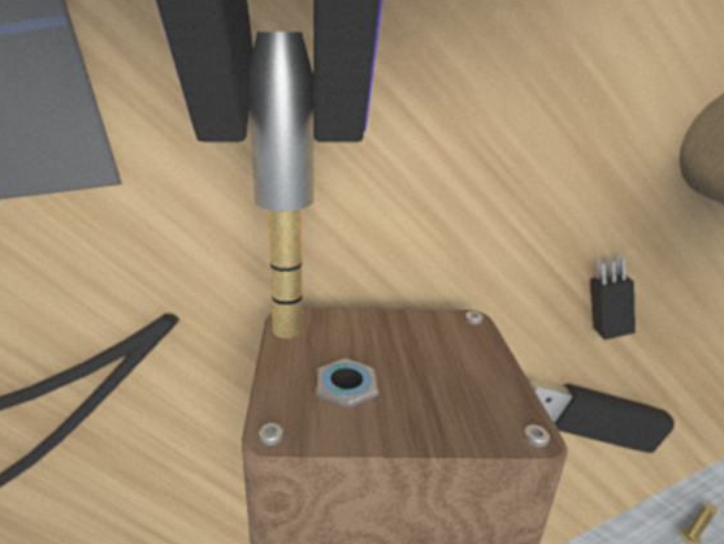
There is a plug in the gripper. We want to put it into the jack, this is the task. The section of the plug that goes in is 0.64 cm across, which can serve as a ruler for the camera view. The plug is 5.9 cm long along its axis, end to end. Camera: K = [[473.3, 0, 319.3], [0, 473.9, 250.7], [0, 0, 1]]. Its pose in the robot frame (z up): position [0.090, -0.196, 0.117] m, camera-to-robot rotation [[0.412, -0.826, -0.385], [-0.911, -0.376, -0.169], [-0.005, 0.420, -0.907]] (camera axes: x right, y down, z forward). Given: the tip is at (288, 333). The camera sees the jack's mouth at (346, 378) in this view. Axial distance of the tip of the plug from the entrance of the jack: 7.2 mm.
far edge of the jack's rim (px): (345, 367)
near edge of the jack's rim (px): (347, 389)
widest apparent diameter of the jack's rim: 33 px
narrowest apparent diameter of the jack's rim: 22 px
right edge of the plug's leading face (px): (298, 333)
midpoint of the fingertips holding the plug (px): (282, 97)
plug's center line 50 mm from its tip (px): (281, 89)
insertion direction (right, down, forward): [0.00, 0.91, 0.42]
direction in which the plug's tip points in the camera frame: [0.00, 0.91, 0.42]
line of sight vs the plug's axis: 55°
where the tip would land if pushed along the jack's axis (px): (288, 360)

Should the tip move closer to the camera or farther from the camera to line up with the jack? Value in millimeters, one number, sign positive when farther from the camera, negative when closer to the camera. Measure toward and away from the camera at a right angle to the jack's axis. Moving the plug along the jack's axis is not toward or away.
-6

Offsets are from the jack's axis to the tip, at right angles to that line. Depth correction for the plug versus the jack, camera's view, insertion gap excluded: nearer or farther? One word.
nearer

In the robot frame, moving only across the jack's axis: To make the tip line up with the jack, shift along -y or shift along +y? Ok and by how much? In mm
-y, 11 mm

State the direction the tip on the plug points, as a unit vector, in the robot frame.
[-0.91, -0.41, 0.00]

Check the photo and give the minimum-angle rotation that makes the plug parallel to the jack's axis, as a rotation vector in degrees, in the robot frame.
[0, 0, 0]

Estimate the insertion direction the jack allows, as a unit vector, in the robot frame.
[-0.91, -0.41, 0.00]

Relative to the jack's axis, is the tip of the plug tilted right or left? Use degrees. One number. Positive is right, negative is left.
0
